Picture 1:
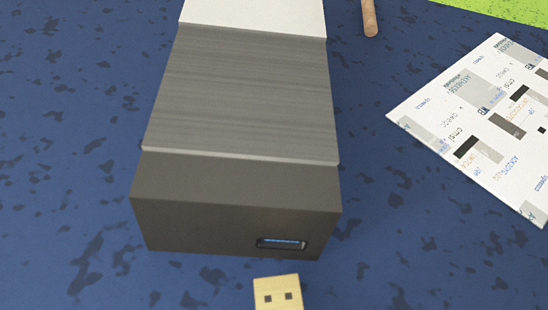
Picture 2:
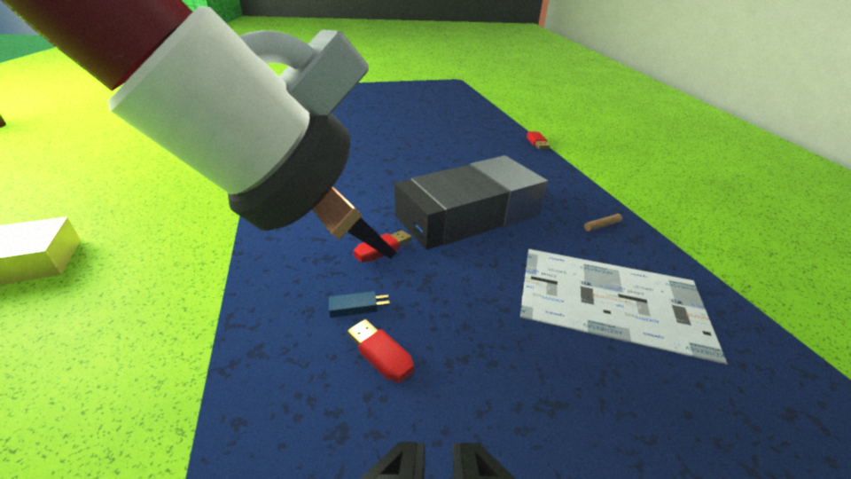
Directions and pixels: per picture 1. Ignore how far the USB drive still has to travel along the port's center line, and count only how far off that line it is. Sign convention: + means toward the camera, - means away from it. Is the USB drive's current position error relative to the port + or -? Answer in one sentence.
The error is -.
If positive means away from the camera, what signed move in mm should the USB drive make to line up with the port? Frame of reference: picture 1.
-2.9 mm
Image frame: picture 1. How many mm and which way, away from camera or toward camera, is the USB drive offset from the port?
2.9 mm away from the camera.
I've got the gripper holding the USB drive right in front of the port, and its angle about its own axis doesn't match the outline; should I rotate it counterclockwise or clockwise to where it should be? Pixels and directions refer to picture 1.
Rotate it 8° clockwise.
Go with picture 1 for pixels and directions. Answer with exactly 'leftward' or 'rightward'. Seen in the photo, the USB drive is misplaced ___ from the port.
leftward
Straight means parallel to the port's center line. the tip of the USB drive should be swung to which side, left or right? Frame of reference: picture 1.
right
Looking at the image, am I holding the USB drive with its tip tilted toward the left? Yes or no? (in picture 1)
Yes
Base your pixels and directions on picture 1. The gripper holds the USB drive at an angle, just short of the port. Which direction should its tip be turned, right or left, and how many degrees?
Right, 8 degrees
